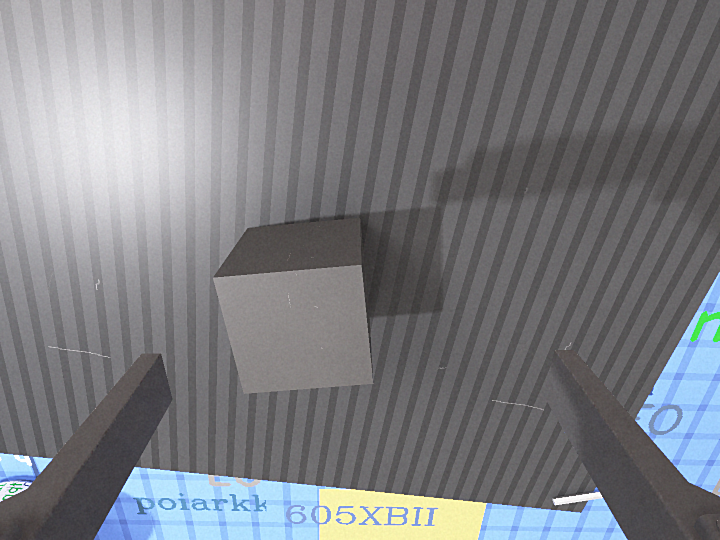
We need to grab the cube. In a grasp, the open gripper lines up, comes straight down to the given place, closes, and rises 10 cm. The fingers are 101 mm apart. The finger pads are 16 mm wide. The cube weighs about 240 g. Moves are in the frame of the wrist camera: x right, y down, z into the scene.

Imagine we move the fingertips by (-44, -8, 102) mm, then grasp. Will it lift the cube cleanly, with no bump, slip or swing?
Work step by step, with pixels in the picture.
Open fingertips: (171, 310) and (371, 308)
Their height above the table: 42 mm
Way in: clear.
The fingers overlap it by 22 mm from their tips.
Width at the pads: 63 mm
Once gripped, the pads press on it head-on.
Weight: about 240 g
Center of mass: (305, 300), 0 mm horizontally from the middle of where it's gripped
The pads can hold that.
Answer: Yes

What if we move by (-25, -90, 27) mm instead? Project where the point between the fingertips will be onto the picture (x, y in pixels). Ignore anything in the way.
(283, 82)

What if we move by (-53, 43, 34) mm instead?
(205, 475)

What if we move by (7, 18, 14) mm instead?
(383, 424)

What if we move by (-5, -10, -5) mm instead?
(340, 342)
